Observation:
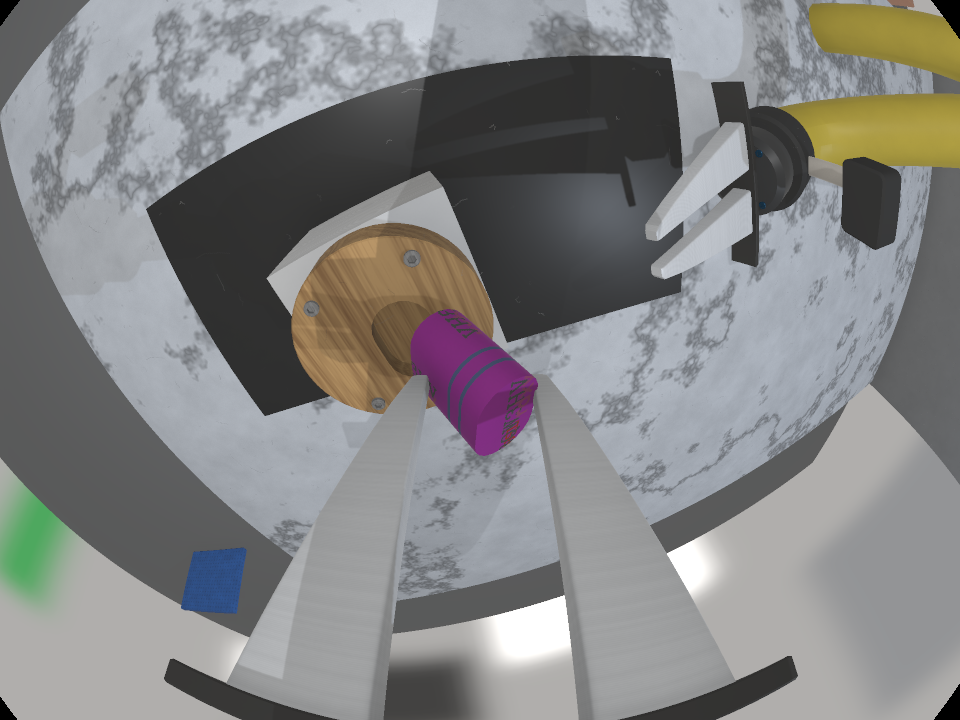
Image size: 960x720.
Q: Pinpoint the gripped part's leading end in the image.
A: [439, 349]
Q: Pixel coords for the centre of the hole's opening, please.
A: [409, 341]
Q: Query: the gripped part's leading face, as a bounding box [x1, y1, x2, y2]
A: [410, 309, 465, 385]
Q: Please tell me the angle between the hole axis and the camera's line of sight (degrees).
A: 31
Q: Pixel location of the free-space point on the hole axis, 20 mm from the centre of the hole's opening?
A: [411, 368]
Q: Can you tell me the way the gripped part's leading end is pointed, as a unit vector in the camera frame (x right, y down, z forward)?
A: [-0.59, -0.57, 0.56]
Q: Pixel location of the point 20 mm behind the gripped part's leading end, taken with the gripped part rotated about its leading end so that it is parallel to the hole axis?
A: [444, 378]
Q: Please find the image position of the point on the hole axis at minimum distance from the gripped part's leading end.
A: [410, 352]
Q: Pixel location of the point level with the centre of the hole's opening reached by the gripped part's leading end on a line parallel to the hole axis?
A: [437, 338]
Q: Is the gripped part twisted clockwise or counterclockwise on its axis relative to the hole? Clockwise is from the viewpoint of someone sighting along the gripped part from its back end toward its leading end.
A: Clockwise
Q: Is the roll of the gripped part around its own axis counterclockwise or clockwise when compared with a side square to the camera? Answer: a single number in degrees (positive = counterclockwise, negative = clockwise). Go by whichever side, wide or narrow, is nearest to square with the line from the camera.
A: -31
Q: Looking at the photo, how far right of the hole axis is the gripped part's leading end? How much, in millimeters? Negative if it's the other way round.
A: 12.0
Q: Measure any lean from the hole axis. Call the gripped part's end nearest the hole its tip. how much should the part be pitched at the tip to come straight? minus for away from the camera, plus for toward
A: -10°
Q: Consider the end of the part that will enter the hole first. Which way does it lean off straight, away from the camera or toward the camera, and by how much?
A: Toward the camera, 10°
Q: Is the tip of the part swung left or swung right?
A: It's swung left.
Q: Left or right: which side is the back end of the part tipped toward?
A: Right
